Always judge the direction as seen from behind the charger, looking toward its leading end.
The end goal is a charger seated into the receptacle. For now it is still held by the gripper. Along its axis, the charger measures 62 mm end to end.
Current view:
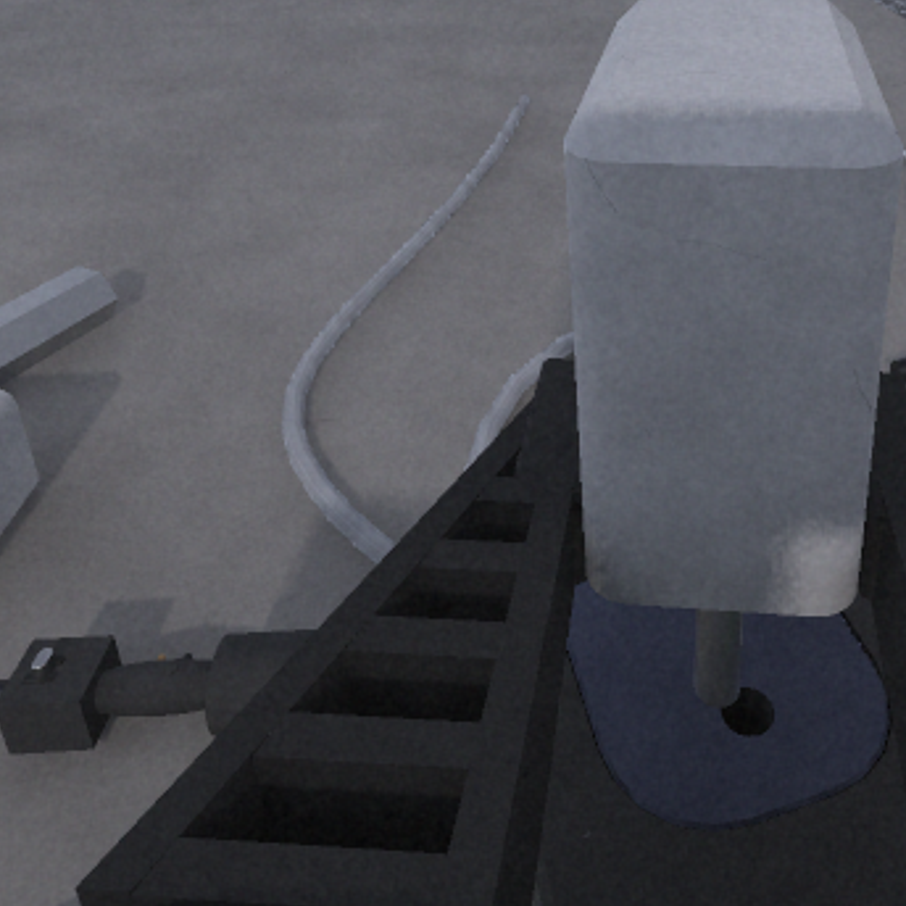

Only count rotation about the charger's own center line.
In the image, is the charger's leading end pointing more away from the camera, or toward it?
away
